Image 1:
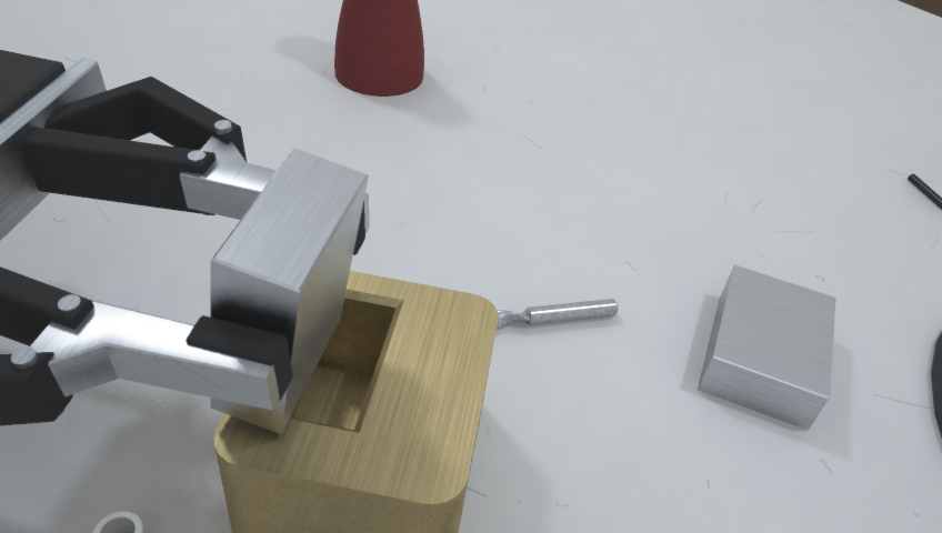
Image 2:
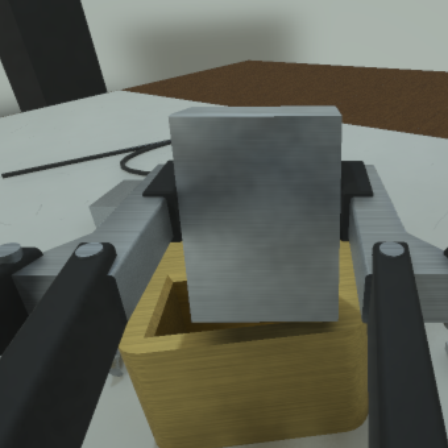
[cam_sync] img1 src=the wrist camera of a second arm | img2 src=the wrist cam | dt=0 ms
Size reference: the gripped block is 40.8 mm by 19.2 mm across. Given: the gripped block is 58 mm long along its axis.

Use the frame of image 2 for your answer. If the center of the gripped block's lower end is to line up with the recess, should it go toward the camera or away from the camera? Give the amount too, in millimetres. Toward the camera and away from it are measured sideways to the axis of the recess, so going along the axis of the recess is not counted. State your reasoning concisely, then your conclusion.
Image 2: lower end at [268, 304], recess at [235, 294]
Image 1: lower end at [279, 361], recess at [333, 350]
Let g be the gap along the axis, d the offset away from image 2's camera, and s the offset to the right in image 2
s ≈ 9.5 mm
In image 2 it looks -5.0 mm out along the axis: 0.78 g + 0.63 d - 0.03 s = -5.0
In image 1 it looks -14.4 mm across the axis (right is positive): 0.99 d - 0.15 s = -14.4
Solving: g = 4.5 mm, d = -13.1 mm
=> Away, 13.1 mm
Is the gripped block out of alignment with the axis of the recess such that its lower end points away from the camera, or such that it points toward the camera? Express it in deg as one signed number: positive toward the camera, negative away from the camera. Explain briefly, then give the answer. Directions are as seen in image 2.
If it were straight, the gripped block would be seen about 49° from end-on
It's seen about 57° from end-on
Its back end leans 57 - 49 = 8° away from the camera, so its lower end points toward the camera
=> 8
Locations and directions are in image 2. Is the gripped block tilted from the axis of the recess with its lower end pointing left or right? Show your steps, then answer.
Lower end at [268, 304]
50 mm back along its center line: [261, 139]
If it were straight, that would be at [245, 148]
The difference has a component of 18.7 px right
At about 3.96 px/mm, that's 18.7 / 3.96 = 4.7 mm
Its back end leans asin(4.7 / 50) = 5° that way, so its lower end points left
=> Left
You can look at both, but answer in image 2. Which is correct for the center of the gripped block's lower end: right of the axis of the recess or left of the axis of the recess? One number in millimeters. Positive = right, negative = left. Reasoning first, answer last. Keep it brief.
Lower end at [268, 304], recess at [235, 294]
Gap along the axis ≈ 4.6 mm
Pushed straight in, it lands at [270, 315]
Its miss has a component of 30.4 px right
Scale that way ≈ 3.2 px/mm
Offset = 30.4 / 3.2 = 9.5 mm
=> 9.5
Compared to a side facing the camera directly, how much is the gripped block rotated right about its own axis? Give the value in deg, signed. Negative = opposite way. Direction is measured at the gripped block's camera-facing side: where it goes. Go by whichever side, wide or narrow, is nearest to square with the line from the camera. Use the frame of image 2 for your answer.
-7
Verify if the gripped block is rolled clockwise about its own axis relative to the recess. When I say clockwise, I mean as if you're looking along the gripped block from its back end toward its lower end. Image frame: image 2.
Yes
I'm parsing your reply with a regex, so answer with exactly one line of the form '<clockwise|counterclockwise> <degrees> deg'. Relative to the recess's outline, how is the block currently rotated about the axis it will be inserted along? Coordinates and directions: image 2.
clockwise 4 deg
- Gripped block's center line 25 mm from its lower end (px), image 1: [286, 305]
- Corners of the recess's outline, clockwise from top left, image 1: [315, 287], [396, 303], [354, 425], [258, 406]
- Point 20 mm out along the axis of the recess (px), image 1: [331, 301]
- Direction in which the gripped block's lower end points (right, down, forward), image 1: [-0.24, 0.66, 0.71]
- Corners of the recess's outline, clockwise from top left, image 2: [171, 277], [304, 263], [310, 314], [152, 332]
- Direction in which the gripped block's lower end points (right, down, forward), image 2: [0.00, 0.95, 0.31]
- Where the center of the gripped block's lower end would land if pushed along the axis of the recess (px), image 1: [280, 372]
